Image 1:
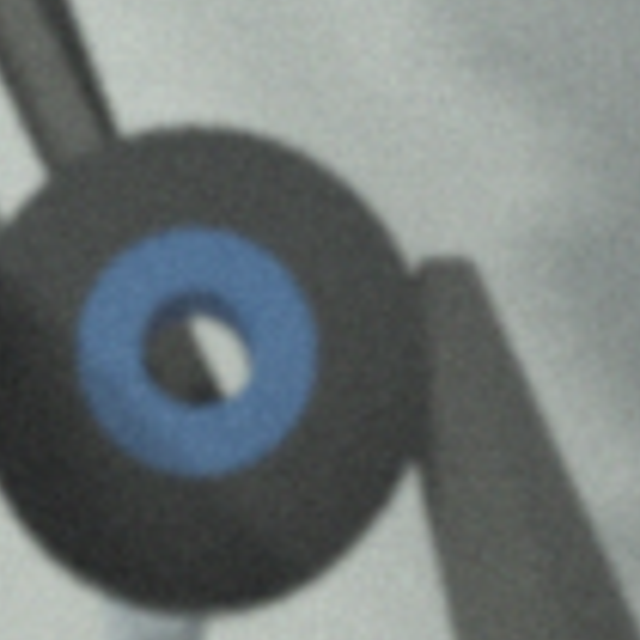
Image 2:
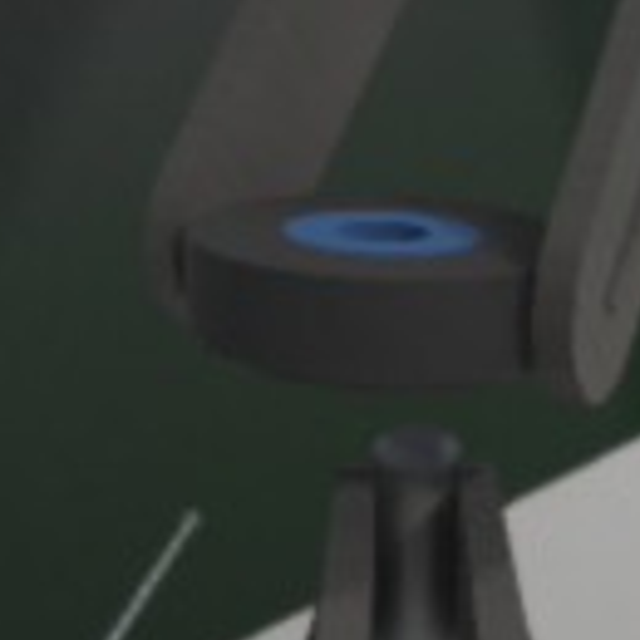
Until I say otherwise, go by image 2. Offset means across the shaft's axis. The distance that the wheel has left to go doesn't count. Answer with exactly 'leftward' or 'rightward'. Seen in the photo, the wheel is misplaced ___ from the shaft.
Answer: leftward
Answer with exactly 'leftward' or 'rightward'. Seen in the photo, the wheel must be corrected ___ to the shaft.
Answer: rightward
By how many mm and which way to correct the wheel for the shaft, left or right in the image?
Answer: 3.7 mm right
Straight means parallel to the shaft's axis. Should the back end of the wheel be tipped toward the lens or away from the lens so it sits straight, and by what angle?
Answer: Toward the lens, 4°
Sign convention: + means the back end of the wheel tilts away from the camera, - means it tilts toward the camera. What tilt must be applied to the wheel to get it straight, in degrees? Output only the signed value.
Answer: -4
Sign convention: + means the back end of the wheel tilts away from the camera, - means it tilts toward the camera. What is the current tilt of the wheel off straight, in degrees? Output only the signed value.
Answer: +4
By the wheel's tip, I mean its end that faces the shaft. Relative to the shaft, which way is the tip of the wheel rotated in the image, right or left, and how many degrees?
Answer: Left, 2 degrees
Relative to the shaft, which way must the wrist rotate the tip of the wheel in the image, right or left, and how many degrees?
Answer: Right, 2 degrees
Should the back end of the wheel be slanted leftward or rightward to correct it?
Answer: It should be slanted leftward.
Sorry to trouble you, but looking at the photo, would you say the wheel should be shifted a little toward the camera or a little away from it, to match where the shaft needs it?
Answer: away
